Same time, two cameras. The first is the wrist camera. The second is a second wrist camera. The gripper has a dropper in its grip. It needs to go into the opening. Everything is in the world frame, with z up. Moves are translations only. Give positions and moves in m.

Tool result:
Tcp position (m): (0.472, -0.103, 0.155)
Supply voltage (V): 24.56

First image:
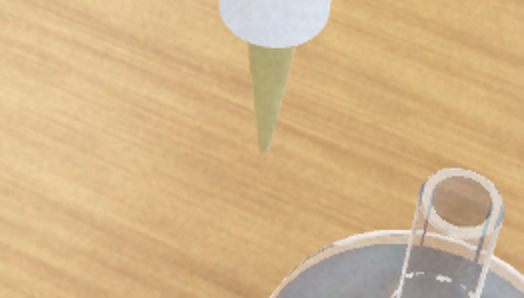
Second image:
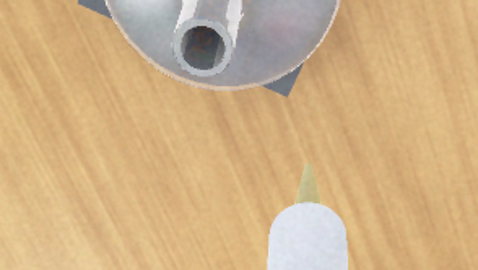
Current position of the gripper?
(0.472, -0.103, 0.155)

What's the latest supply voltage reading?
24.56 V
